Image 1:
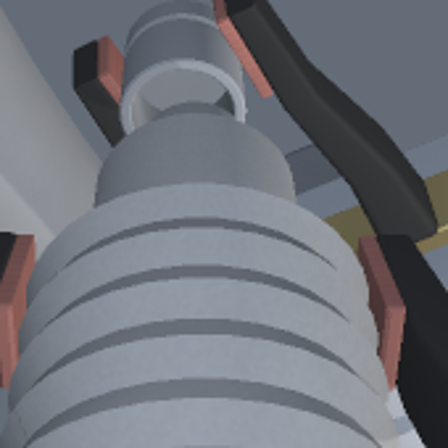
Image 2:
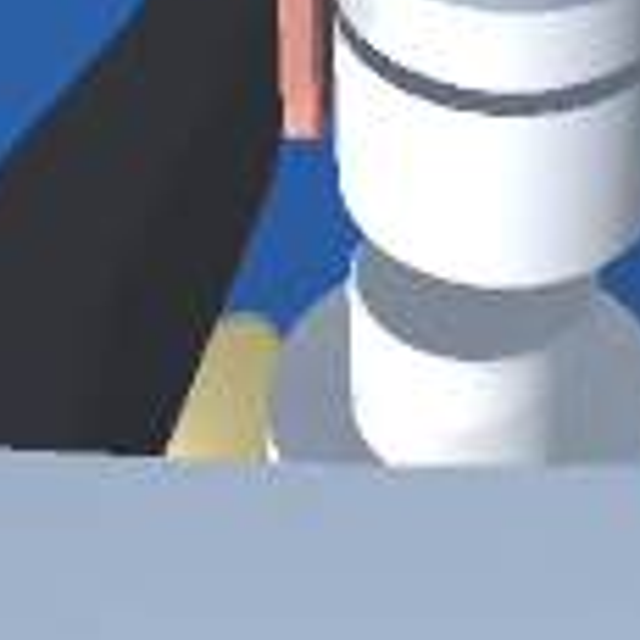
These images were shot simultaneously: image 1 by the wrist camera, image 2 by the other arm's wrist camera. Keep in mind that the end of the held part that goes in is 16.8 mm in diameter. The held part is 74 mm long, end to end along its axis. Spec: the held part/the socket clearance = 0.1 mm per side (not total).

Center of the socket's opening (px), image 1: (182, 115)
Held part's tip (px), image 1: (193, 144)
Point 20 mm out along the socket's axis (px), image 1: (182, 188)
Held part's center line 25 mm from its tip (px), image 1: (196, 248)
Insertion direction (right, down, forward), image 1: [0.02, -0.61, 0.79]
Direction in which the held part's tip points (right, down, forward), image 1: [0.02, -0.61, 0.79]
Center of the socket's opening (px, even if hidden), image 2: (502, 171)
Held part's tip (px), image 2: (474, 270)
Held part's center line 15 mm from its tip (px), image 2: (469, 410)
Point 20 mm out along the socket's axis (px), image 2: (493, 370)
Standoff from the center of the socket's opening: 8.7 mm
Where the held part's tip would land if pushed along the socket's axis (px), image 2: (477, 179)
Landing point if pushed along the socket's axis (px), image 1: (193, 114)
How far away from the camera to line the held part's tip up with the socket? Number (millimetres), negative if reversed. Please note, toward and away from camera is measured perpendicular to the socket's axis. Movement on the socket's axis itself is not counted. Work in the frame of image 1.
0.0
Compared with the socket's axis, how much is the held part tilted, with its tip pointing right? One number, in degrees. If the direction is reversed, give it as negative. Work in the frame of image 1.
0
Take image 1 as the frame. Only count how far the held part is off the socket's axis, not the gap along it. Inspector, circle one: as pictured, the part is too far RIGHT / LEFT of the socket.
Right
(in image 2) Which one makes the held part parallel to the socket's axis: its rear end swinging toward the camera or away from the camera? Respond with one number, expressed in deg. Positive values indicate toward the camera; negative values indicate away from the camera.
0
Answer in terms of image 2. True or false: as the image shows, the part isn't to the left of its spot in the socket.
False
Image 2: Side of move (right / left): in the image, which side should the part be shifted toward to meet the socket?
Right
